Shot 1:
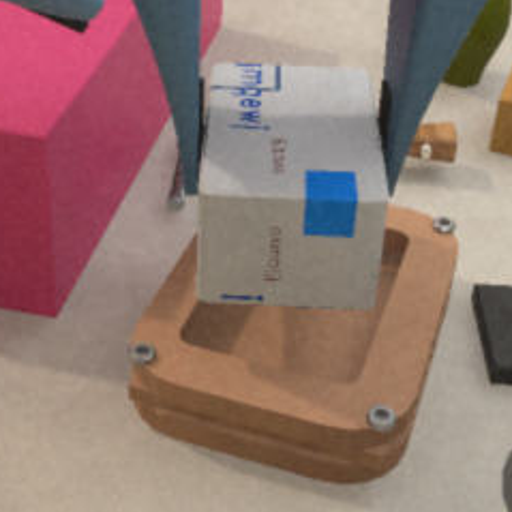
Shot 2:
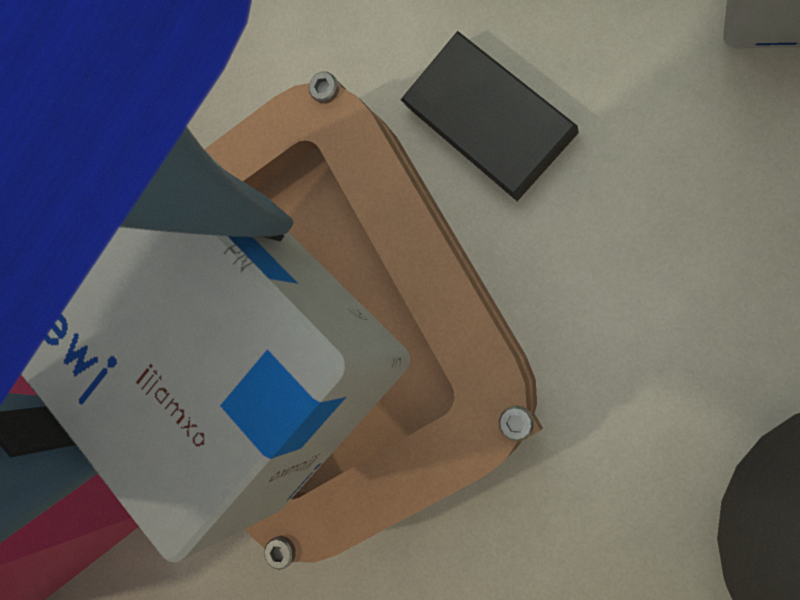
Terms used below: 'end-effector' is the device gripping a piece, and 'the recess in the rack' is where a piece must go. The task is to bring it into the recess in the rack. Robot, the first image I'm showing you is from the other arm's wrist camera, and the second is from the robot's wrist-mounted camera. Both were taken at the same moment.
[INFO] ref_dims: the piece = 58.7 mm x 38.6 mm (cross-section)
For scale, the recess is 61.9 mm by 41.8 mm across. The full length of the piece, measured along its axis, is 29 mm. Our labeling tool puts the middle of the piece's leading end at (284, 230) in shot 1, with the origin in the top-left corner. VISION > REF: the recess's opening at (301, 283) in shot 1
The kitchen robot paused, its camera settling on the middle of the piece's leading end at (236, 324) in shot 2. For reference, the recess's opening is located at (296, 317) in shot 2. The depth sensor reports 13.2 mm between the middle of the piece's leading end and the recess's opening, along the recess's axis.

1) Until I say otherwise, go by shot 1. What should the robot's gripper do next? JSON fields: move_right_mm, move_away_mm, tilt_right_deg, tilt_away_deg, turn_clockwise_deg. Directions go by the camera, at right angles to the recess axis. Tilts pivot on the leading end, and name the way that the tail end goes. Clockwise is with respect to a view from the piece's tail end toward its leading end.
{"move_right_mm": 5.2, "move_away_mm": -2.5, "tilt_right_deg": 1, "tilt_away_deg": 0, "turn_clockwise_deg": 17}

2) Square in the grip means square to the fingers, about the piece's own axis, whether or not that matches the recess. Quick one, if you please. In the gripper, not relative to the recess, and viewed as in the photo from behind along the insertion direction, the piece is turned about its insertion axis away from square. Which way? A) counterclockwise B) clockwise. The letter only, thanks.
B

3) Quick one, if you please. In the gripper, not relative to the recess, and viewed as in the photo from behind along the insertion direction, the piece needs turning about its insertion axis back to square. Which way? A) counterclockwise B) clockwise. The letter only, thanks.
A
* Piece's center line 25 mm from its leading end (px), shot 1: (291, 139)
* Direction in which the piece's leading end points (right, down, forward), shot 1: [-0.03, 0.83, 0.55]
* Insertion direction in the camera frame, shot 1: [-0.04, 0.83, 0.56]
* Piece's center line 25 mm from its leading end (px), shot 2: (144, 321)
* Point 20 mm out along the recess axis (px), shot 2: (243, 313)
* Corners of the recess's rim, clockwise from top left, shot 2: (156, 243), (310, 132), (462, 404), (282, 506)
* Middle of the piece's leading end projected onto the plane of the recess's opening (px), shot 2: (272, 326)
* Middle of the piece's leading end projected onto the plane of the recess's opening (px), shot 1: (280, 275)
